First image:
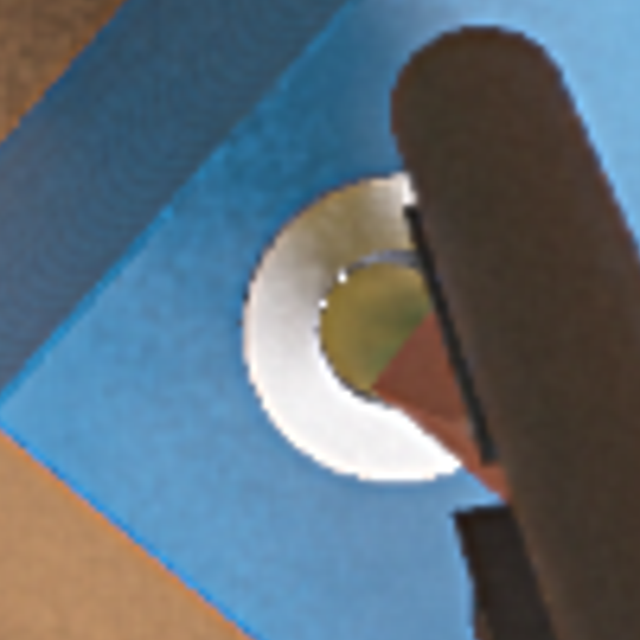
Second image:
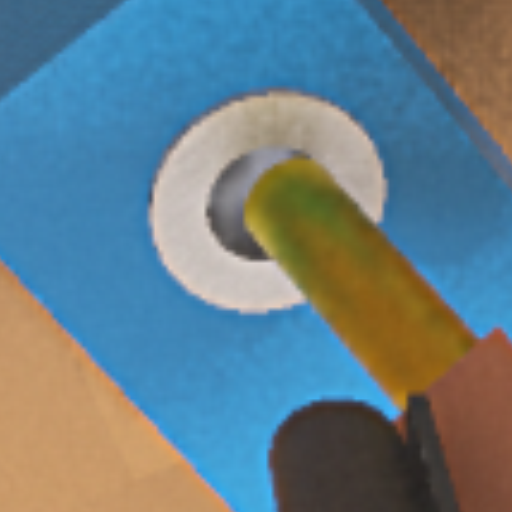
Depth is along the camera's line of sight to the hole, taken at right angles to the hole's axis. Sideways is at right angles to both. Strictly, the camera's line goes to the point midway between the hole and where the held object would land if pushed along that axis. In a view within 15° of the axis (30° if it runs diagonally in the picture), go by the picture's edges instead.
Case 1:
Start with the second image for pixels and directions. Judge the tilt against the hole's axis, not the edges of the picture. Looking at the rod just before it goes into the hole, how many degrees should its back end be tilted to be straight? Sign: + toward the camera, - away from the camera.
+10°

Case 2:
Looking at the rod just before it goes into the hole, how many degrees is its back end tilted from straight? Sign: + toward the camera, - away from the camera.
-10°

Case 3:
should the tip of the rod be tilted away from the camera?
yes

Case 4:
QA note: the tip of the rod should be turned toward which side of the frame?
Right

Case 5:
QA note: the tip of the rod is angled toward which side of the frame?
Left

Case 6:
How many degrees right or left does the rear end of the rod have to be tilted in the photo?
9° left.

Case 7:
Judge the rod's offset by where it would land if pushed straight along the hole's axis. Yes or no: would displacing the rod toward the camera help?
No

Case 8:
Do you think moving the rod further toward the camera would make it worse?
Yes

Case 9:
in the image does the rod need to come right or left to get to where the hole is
left
